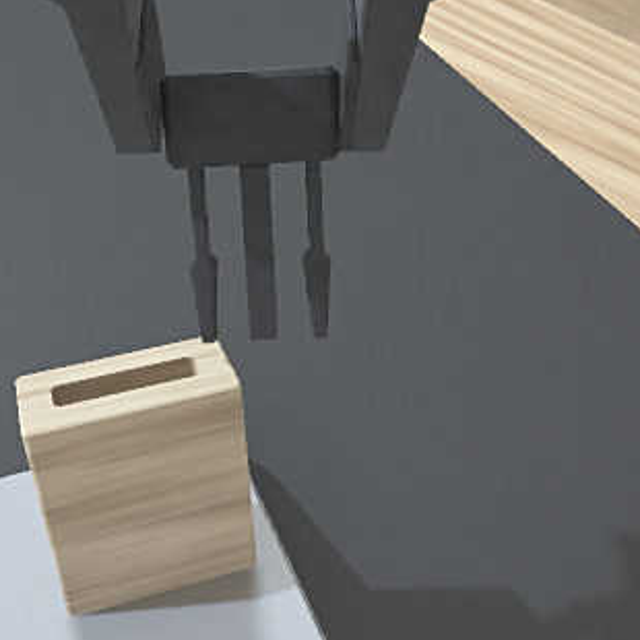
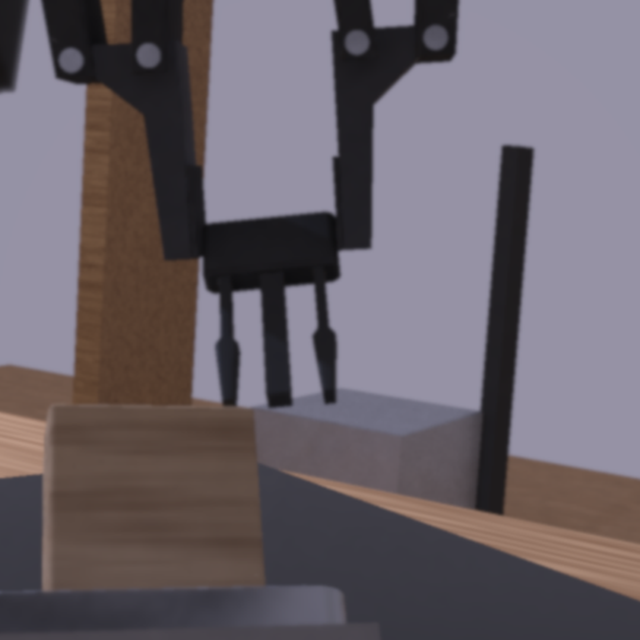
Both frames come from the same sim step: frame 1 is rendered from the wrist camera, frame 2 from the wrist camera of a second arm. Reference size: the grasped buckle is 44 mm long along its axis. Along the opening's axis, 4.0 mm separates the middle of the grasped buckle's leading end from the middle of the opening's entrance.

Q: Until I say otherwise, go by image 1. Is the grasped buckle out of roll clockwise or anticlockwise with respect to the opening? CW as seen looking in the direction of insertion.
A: clockwise
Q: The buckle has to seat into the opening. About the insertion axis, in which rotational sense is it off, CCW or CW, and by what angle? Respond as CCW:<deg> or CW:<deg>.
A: CW:18
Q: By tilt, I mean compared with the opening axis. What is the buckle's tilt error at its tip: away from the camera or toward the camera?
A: The tip is off by 11° toward the camera.
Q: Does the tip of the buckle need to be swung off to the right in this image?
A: Yes.
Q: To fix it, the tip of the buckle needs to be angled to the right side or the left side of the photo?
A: It needs to be angled to the right side.
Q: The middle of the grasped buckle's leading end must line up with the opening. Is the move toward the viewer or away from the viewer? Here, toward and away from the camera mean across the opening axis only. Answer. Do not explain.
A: toward
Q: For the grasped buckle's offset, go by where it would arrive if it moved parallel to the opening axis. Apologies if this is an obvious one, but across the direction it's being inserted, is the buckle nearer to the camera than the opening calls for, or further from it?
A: further
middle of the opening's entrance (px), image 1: (125, 380)
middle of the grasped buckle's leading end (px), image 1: (264, 335)
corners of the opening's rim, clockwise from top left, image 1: (50, 386), (192, 355), (201, 374), (53, 408)
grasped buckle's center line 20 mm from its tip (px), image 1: (257, 220)
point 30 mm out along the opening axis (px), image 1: (97, 217)
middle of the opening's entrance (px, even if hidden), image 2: (147, 423)
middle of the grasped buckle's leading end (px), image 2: (279, 401)
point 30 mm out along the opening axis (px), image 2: (143, 277)
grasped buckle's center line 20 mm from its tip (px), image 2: (274, 317)
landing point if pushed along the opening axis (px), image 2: (281, 421)
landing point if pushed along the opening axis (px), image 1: (265, 355)
